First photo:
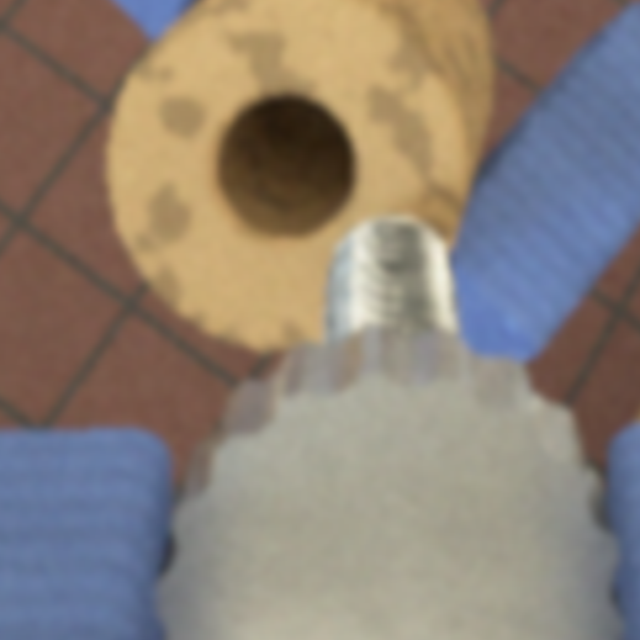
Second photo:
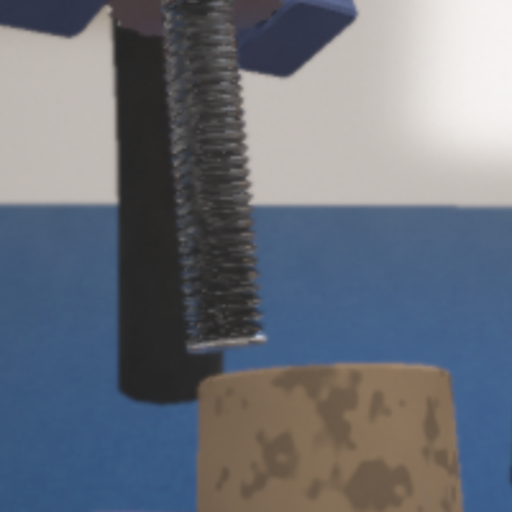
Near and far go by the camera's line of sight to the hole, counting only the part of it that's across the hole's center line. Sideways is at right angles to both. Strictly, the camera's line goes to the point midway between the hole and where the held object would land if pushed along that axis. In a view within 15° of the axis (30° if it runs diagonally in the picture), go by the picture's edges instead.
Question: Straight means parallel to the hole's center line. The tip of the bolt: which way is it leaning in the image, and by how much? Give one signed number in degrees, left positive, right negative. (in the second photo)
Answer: -5°

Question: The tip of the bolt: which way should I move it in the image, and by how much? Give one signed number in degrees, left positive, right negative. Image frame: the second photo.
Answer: 5°

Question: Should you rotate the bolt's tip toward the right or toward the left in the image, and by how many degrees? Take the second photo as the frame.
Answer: Toward the left, 5°

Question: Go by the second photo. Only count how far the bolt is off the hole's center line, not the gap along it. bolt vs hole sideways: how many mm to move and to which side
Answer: 9 mm, right

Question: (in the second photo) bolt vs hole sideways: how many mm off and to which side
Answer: 9 mm, left

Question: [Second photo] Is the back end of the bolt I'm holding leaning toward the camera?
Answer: Yes.

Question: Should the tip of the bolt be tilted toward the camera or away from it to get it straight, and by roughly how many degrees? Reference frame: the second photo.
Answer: Toward the camera, 4°
